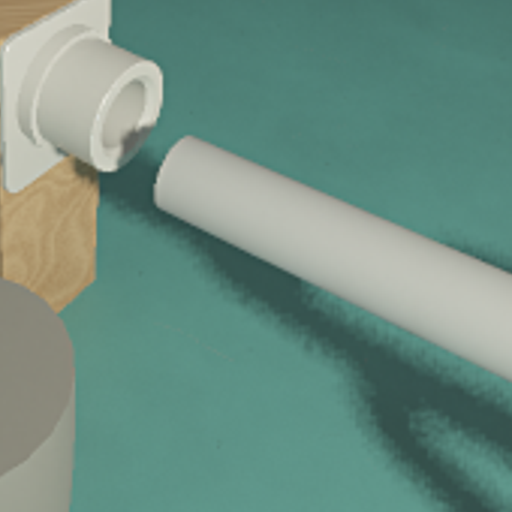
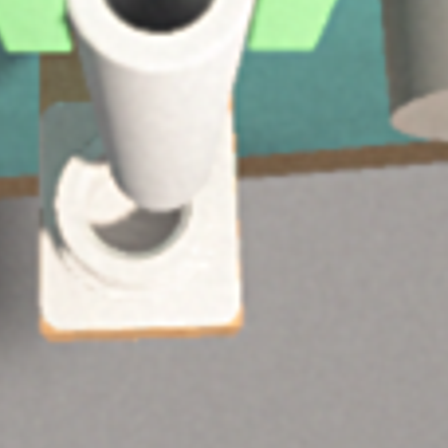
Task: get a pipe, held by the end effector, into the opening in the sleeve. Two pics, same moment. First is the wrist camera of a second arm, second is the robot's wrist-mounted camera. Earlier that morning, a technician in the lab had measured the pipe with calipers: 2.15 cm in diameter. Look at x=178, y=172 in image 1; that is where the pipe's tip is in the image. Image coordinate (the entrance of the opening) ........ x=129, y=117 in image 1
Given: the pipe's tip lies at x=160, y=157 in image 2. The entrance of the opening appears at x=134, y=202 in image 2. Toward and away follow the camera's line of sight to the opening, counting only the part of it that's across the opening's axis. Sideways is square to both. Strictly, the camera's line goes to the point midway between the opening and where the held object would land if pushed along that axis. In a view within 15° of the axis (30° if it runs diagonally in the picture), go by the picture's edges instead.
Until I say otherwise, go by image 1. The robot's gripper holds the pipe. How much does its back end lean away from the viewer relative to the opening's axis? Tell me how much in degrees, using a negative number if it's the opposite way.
-2
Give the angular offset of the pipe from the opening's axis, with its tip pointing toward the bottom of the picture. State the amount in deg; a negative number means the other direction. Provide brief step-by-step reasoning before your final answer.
Tip at x=178, y=172
50 mm back along its center line: x=346, y=251
If it were straight, that would be at x=344, y=259
The difference has a component of 8.2 px toward the top of the picture
At about 4.15 px/mm, that's 8.2 / 4.15 = 2.0 mm
Its back end leans asin(2.0 / 50) = 2° that way, so its tip points toward the bottom of the picture
=> 2
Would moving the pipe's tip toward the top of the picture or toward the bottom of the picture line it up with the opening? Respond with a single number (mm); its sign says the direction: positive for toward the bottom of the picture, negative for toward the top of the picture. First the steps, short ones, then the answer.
Tip at x=178, y=172, opening at x=129, y=117
Gap along the axis ≈ 21.7 mm
Pushed straight in, it lands at x=115, y=140
Its miss has a component of 27.1 px toward the bottom of the picture
Scale that way ≈ 3.54 px/mm
Offset = 27.1 / 3.54 = 7.7 mm
=> -7.7
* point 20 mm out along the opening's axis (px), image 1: x=186, y=145
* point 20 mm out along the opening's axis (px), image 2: x=131, y=184
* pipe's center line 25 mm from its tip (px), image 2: x=160, y=135
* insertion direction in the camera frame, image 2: [0.01, 0.26, 0.97]
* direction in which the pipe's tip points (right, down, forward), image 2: [0.00, 0.21, 0.98]
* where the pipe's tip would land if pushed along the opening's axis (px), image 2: x=160, y=179
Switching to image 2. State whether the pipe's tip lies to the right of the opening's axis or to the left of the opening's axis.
right
